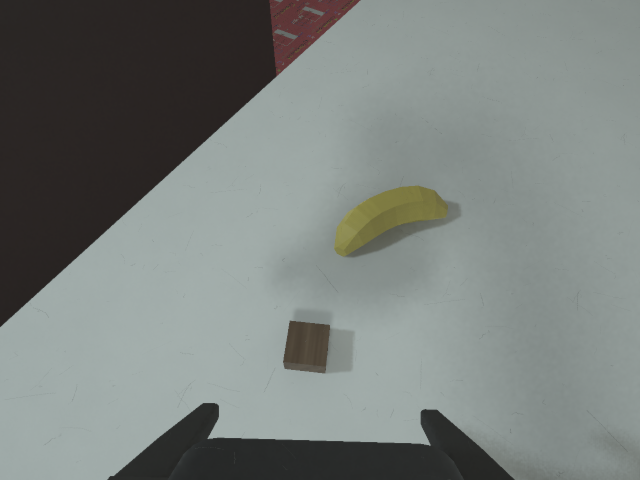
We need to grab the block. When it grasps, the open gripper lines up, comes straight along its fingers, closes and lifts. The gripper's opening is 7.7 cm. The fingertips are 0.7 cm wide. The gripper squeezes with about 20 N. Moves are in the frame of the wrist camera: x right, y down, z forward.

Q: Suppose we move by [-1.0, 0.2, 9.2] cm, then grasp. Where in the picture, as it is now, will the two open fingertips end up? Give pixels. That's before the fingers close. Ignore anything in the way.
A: [239, 351] and [366, 355]

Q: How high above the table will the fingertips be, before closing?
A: 2.6 cm

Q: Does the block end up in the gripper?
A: No
